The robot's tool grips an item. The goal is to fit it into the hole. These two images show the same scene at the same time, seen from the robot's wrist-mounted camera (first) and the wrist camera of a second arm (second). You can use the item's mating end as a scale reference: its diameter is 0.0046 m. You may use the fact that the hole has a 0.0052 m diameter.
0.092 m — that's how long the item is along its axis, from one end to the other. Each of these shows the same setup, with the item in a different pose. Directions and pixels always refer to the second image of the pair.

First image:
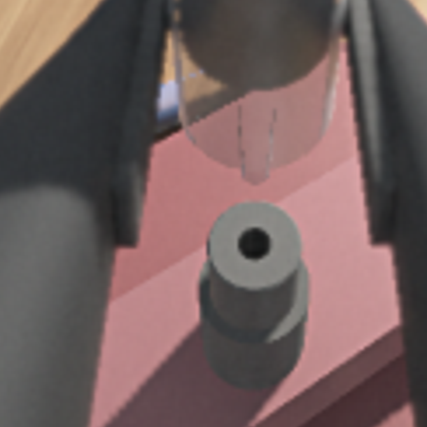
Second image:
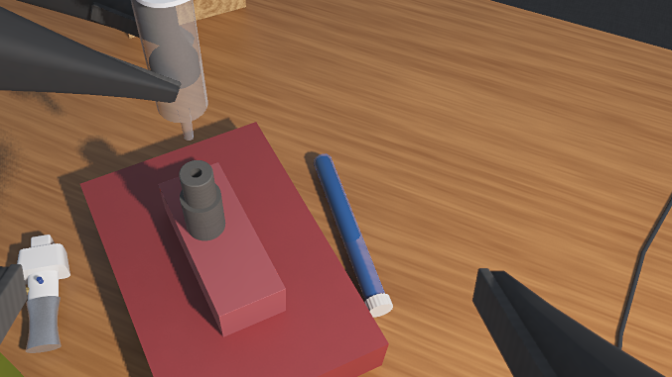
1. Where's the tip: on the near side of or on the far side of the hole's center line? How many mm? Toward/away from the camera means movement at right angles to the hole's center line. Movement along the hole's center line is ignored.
0 mm

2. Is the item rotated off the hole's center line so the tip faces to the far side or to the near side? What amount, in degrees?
0°
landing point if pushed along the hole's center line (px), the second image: (195, 172)
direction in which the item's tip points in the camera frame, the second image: [0.00, 0.53, 0.85]
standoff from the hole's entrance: 23 mm

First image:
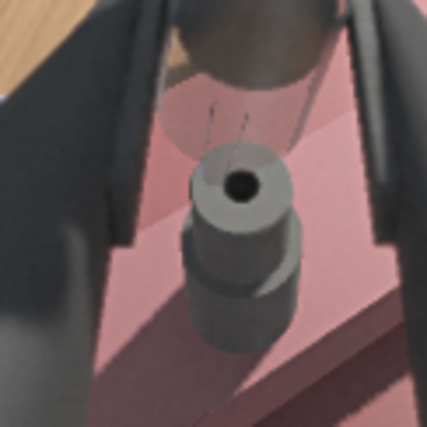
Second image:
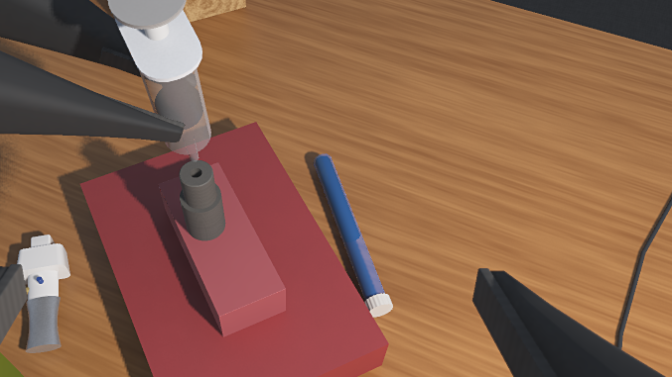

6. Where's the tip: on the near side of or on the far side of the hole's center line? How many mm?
far side, 4 mm

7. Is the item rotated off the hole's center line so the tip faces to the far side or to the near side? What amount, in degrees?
far side, 8°
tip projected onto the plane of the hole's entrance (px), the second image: (195, 165)
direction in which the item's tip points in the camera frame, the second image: [0.02, 0.40, 0.92]
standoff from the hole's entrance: 5 mm
